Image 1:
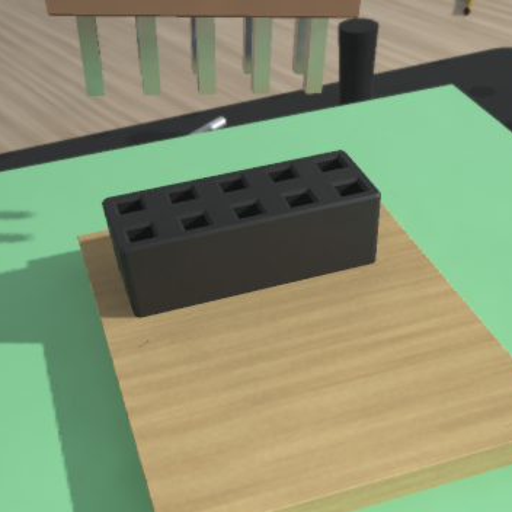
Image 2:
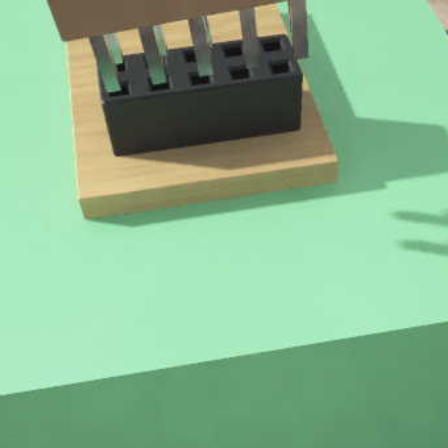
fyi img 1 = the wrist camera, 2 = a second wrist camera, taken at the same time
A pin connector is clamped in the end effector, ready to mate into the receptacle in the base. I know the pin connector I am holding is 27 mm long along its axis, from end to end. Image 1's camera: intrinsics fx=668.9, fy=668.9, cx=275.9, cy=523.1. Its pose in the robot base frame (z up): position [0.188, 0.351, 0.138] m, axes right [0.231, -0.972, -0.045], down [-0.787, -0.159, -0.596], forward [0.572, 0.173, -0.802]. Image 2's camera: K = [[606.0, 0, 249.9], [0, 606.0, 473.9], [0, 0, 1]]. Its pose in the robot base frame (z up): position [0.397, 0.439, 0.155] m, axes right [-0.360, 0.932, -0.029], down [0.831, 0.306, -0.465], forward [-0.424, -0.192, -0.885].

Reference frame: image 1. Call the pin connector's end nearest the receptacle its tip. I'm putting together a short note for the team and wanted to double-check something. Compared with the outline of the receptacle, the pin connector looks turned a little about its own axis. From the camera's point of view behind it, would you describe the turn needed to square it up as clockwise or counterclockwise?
Counterclockwise
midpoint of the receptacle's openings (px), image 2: [197, 66]
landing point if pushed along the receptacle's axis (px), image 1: [211, 149]
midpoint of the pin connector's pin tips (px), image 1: [203, 81]
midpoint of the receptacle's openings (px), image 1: [239, 195]
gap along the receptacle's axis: 9.9 mm
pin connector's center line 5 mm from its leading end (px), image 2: [199, 25]
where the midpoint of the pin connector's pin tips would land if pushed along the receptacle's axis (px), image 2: [210, 114]
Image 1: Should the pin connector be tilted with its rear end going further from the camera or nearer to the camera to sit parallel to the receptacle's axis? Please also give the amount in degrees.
1 degree nearer
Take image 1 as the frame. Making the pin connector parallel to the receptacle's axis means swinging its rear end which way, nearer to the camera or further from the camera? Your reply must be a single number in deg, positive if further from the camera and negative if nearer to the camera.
-1
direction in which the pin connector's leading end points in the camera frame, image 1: [-0.06, 0.62, 0.78]
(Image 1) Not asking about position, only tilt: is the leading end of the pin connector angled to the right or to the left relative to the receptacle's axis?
left
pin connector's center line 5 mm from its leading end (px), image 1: [202, 42]
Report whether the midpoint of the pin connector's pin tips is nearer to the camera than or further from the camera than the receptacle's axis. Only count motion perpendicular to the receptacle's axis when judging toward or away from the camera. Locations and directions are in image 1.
further
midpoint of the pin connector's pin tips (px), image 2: [205, 57]
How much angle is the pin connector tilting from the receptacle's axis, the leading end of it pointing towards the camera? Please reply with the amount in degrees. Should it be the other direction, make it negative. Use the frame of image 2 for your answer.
-1
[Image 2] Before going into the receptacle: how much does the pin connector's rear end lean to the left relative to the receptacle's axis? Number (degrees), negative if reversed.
6
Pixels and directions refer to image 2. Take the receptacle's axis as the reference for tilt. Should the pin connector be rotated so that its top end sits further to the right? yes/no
yes
